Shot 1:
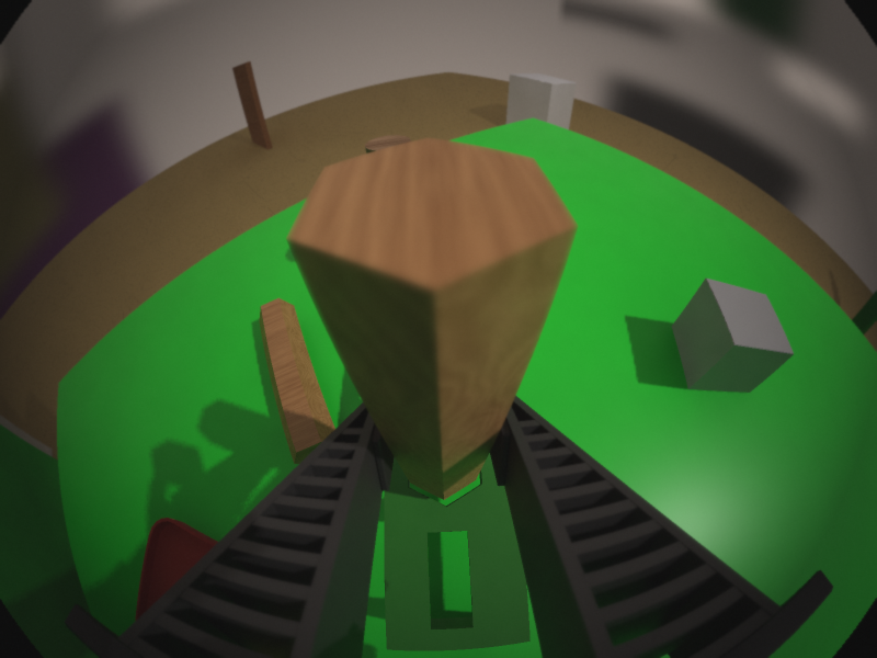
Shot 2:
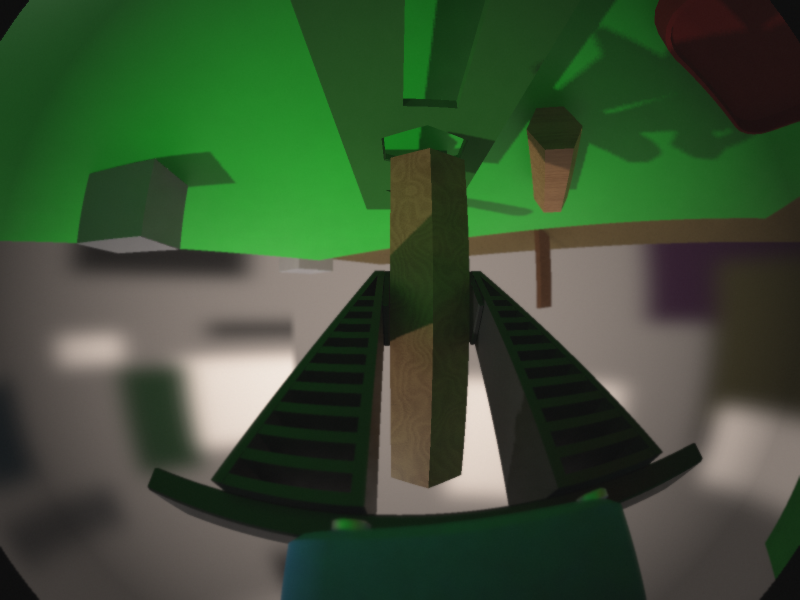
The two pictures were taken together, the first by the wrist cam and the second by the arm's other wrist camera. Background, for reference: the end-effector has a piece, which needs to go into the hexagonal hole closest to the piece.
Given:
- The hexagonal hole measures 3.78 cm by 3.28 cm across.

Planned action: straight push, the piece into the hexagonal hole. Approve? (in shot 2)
Yes. It's lined up and straight, so push it straight in.
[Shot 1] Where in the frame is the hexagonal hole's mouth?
(444, 466)
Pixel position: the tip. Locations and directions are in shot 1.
(442, 464)
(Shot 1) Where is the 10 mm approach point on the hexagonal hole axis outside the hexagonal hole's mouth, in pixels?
(444, 461)
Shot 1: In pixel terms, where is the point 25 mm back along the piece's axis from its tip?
(441, 449)
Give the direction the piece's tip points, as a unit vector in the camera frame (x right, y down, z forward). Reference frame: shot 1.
[0.02, 0.62, 0.79]
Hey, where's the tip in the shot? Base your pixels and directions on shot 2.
(426, 167)
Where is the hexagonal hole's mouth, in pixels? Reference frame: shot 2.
(423, 150)
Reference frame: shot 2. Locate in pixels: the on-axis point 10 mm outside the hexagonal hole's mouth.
(424, 171)
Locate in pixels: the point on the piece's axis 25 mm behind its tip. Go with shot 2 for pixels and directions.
(427, 225)
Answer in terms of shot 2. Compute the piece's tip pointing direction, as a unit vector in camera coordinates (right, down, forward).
[0.00, -1.00, 0.02]
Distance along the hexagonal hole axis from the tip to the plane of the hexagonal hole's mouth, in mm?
8.6 mm
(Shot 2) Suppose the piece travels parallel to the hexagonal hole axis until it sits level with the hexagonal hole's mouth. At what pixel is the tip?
(425, 149)
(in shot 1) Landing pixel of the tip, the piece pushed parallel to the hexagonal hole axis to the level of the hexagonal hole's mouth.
(442, 468)
